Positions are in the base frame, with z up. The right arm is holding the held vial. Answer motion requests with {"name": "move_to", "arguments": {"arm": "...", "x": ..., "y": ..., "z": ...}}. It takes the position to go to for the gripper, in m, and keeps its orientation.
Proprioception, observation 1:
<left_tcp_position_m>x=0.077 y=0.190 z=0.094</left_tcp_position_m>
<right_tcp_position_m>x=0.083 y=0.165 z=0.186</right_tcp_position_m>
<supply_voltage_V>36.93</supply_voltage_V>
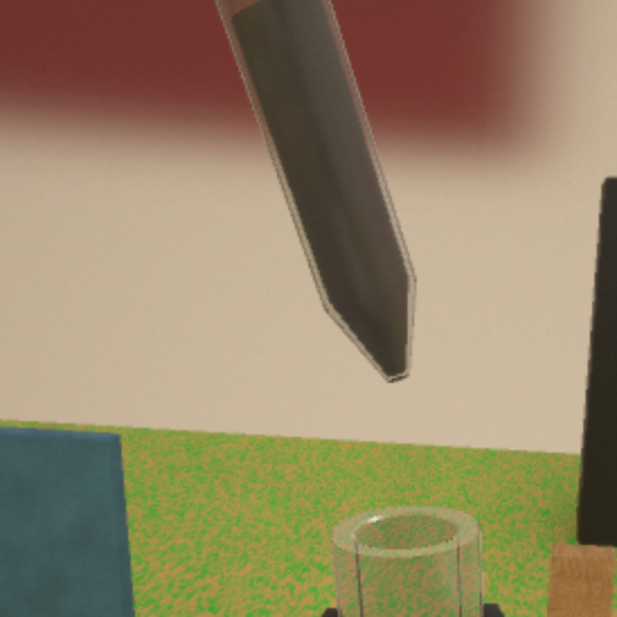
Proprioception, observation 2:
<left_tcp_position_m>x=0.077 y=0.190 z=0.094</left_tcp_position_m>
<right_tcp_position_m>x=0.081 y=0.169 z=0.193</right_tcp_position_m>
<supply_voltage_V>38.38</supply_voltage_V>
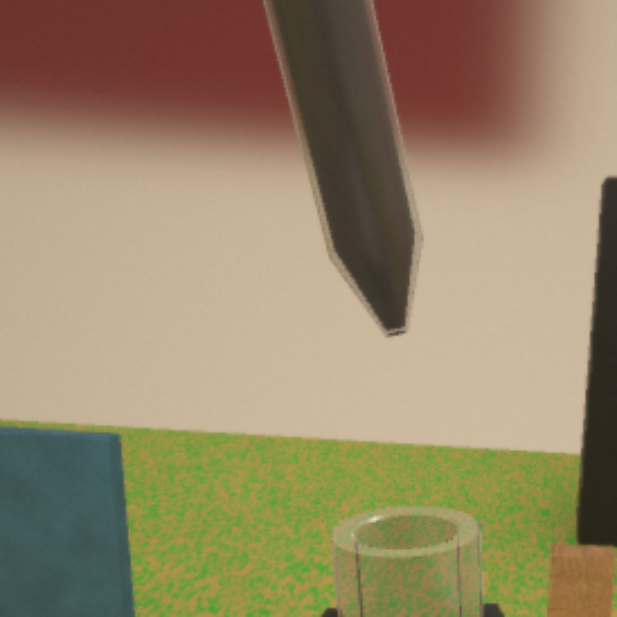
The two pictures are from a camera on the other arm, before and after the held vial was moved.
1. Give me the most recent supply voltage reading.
38.38 V
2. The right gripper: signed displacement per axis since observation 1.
x=-0.002 y=0.004 z=0.007
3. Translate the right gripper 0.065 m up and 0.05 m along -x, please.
{"name": "move_to", "arguments": {"arm": "right", "x": 0.031, "y": 0.169, "z": 0.258}}
